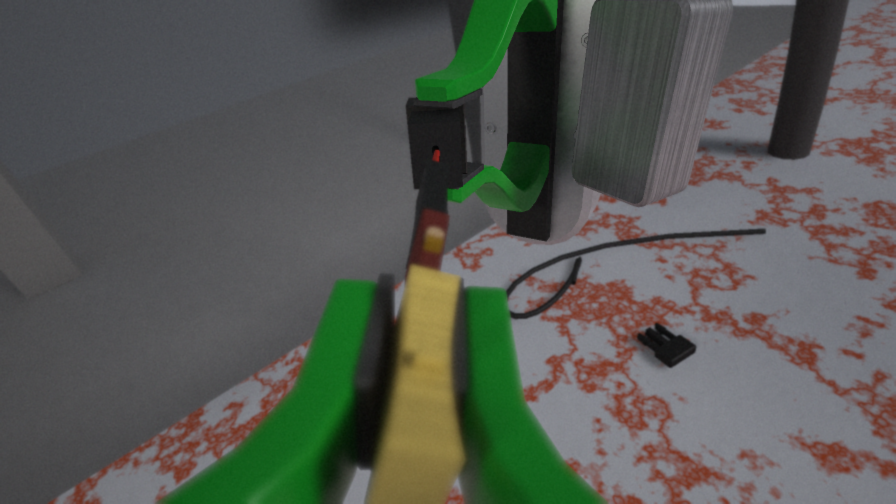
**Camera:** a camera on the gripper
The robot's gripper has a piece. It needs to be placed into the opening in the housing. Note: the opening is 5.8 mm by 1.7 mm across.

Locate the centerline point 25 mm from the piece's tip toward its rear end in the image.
(429, 214)
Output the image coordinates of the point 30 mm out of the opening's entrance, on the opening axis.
(431, 207)
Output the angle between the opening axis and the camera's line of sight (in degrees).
18
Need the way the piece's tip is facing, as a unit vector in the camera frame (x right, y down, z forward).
[0.01, -0.52, 0.85]
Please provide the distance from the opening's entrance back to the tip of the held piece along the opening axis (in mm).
16.8
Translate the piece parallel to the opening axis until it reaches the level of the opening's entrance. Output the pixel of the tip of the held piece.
(437, 137)
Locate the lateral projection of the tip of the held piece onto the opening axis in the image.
(433, 181)
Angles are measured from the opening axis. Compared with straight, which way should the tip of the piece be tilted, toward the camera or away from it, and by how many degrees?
Away from the camera, 2°
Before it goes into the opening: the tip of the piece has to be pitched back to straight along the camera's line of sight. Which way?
Away from the lens
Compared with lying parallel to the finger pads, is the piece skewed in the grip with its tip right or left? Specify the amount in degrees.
0°
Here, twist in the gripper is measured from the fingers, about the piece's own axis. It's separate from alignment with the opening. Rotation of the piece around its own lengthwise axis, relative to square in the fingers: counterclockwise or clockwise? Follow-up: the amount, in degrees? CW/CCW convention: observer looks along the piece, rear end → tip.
12° clockwise
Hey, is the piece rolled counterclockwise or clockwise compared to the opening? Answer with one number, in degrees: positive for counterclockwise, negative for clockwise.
-19
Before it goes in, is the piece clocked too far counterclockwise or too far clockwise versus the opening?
clockwise
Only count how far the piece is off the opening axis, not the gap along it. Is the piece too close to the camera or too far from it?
Too close
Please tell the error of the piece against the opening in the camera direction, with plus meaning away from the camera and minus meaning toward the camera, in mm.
-4.7 mm
